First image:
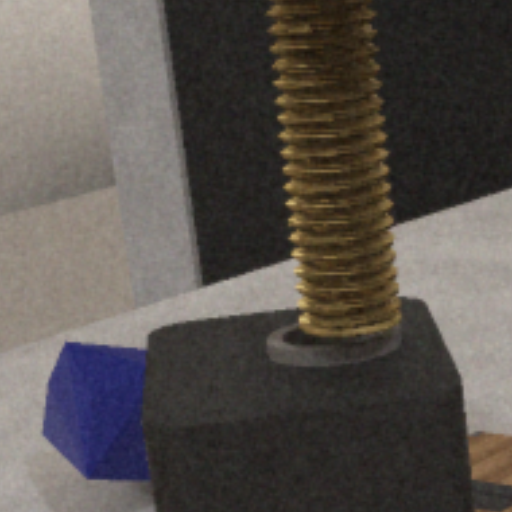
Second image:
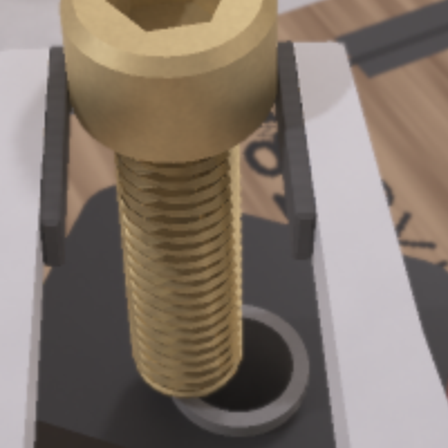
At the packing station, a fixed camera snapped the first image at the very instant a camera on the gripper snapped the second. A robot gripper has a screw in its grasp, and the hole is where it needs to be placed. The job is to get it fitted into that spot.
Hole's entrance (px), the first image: (333, 332)
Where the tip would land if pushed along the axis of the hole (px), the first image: (353, 341)
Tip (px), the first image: (351, 324)
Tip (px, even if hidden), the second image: (187, 353)
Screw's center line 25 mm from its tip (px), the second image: (181, 243)
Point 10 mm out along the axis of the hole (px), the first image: (326, 269)
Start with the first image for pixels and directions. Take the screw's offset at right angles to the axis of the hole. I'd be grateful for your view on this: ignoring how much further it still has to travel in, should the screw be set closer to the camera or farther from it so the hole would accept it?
farther
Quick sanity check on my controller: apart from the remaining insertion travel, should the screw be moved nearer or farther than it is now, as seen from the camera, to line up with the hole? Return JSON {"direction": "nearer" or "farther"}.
{"direction": "farther"}
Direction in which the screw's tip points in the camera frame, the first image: [0.06, 0.94, 0.33]
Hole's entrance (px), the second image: (237, 363)
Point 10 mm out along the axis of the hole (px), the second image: (239, 321)
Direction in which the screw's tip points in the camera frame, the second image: [0.03, 0.77, 0.64]
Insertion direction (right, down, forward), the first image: [0.08, 0.95, 0.31]
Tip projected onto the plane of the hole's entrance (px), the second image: (187, 364)
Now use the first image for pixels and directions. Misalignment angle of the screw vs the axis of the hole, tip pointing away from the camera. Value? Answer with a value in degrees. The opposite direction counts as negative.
+1
